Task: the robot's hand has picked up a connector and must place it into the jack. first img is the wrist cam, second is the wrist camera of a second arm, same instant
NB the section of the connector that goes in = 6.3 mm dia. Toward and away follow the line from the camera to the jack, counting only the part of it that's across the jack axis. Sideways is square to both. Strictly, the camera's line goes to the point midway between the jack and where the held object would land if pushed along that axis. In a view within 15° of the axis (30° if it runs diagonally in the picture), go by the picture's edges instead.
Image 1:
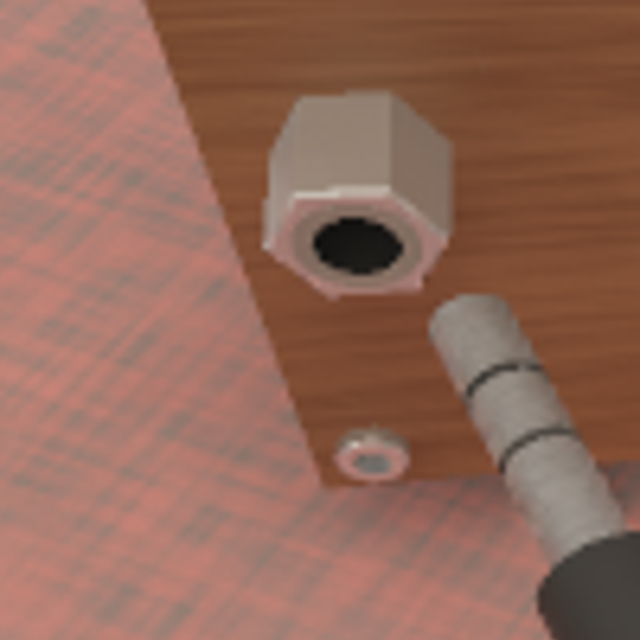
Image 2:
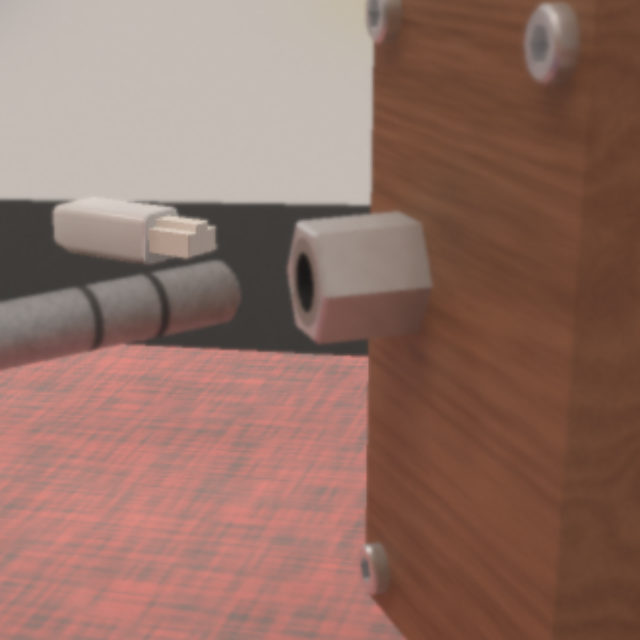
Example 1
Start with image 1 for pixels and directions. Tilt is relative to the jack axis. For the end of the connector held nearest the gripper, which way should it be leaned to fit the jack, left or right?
left
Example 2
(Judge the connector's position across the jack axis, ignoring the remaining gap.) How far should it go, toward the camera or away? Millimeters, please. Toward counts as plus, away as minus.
-4.0 mm
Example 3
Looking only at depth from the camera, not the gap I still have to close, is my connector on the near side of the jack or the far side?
It's on the near side.
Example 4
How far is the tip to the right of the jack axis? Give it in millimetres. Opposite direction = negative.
8.1
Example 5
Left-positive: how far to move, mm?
8.1 mm
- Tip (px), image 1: (466, 314)
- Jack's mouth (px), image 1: (357, 246)
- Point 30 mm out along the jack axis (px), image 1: (345, 529)
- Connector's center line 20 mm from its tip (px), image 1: (558, 488)
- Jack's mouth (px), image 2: (305, 282)
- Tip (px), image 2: (228, 289)
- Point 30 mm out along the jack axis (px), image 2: (34, 309)
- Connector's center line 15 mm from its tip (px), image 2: (101, 315)
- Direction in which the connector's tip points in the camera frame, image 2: [0.88, -0.23, 0.42]
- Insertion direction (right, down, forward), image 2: [0.99, -0.12, 0.13]
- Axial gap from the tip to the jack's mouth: 10.9 mm
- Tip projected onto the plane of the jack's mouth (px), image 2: (330, 279)
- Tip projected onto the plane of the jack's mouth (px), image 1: (466, 218)
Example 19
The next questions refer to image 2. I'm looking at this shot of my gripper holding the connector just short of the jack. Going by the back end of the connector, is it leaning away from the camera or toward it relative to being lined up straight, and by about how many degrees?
Toward the camera, 18°
